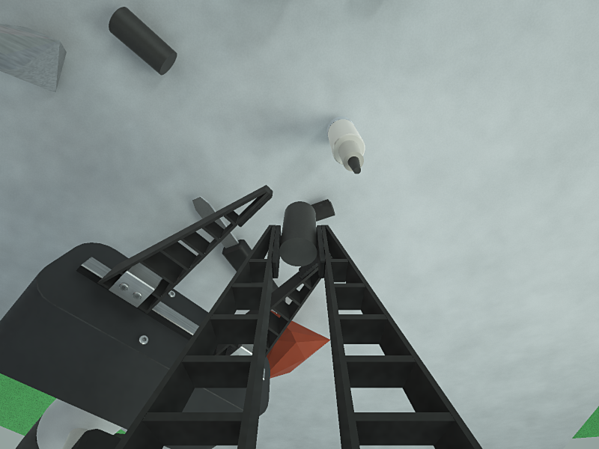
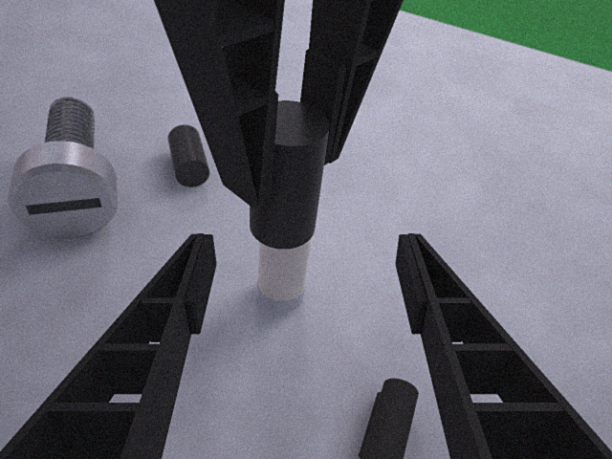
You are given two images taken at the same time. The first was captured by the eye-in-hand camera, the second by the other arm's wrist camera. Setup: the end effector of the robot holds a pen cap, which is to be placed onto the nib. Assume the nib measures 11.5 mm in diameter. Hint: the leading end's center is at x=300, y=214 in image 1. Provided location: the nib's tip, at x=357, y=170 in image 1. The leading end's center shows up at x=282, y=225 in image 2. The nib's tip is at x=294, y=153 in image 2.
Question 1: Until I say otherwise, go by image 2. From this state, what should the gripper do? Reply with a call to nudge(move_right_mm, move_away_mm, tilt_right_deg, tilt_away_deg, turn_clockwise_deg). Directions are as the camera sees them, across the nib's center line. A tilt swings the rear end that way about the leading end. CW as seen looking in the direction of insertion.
nudge(1.3, 34.5, 1, 1, 0)
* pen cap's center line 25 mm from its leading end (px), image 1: x=298, y=246
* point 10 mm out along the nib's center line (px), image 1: x=361, y=180
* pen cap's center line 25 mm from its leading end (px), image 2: x=288, y=139
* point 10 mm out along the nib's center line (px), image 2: x=297, y=124
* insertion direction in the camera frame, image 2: [-0.10, 0.70, 0.71]
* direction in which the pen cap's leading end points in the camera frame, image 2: [-0.08, 0.69, 0.72]
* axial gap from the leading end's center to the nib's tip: 4.0 mm
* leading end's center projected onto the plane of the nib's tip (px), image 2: x=281, y=237
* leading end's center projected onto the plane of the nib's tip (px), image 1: x=300, y=210
